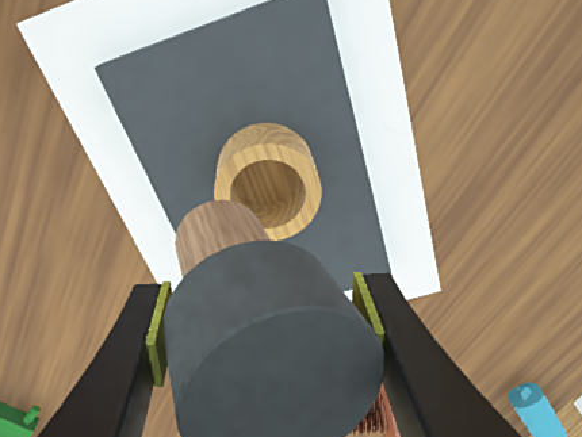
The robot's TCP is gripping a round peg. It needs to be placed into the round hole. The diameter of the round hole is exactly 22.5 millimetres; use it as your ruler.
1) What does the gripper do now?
Tilt the round peg's tail end 14 deg to the left and 2 deg away from the viewer, pivoting on its tip. Move the round peg 14 mm to the right and 1 mm toward the viewer. Then push it straight in.
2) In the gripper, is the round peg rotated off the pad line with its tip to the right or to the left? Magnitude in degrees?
14 deg left
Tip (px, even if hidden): (217, 236)
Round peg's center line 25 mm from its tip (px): (240, 291)
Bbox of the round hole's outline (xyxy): [229, 159, 305, 228]
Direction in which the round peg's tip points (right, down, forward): [-0.26, -0.44, 0.86]
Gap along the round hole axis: 22 mm
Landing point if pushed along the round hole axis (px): (221, 199)
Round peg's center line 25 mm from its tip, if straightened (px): (211, 297)
